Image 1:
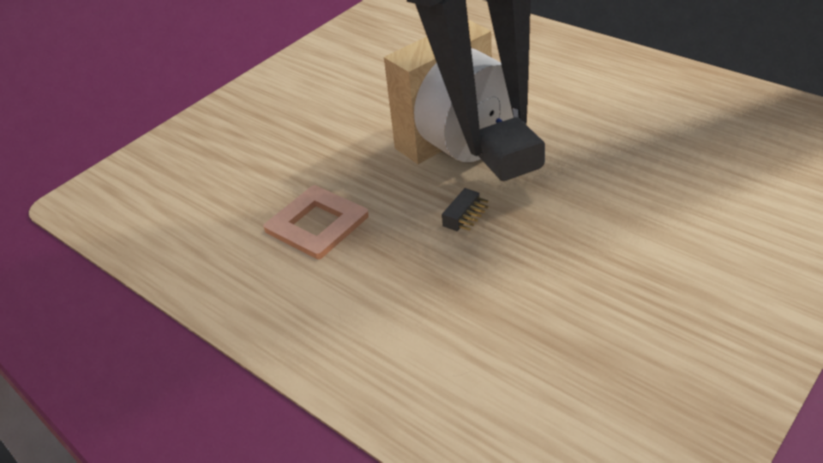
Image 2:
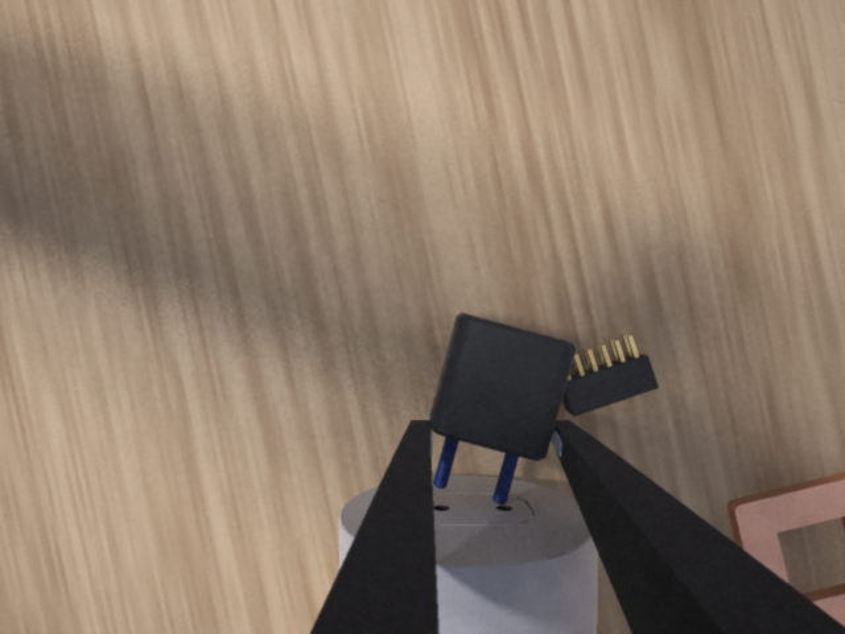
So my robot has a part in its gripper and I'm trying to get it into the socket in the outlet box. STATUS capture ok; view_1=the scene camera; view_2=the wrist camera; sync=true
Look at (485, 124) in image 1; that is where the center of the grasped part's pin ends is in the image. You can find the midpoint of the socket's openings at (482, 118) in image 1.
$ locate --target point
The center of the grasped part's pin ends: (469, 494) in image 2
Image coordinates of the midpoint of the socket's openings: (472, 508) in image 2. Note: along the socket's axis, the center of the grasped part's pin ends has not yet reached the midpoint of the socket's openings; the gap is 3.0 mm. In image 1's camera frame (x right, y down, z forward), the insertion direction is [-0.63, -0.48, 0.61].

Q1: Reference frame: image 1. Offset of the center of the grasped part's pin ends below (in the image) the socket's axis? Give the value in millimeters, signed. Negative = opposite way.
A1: 2

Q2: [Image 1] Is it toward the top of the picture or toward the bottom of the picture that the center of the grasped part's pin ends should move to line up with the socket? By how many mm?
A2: 2 mm up

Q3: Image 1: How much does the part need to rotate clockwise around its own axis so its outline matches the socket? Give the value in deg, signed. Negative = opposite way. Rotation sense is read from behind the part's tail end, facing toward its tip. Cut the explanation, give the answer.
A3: 0

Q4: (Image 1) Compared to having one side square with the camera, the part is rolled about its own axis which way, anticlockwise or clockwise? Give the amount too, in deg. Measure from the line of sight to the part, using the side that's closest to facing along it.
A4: 33 deg clockwise

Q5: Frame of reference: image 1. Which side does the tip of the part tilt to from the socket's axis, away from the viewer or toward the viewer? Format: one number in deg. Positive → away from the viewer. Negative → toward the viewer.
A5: 12

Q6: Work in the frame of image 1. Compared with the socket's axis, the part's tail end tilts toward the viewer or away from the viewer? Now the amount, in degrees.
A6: 12 deg toward

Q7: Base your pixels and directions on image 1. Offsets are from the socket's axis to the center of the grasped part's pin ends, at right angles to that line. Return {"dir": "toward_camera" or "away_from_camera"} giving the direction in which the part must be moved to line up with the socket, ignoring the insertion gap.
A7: {"dir": "toward_camera"}

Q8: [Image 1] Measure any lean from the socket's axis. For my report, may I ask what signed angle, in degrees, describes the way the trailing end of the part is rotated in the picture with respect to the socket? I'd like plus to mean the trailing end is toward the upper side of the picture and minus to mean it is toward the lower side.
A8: -10°

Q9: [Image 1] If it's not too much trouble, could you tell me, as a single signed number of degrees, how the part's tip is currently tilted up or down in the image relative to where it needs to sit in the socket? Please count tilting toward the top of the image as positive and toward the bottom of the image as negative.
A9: +10°
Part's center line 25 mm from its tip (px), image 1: (502, 141)
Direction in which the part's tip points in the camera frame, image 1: [-0.40, -0.57, 0.72]
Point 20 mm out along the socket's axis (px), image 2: (472, 441)
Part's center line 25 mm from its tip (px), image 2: (490, 416)
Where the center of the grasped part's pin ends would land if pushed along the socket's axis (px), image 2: (469, 504)
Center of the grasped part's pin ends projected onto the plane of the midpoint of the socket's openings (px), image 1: (483, 122)

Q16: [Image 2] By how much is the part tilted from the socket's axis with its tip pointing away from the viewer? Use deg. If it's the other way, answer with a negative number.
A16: 0
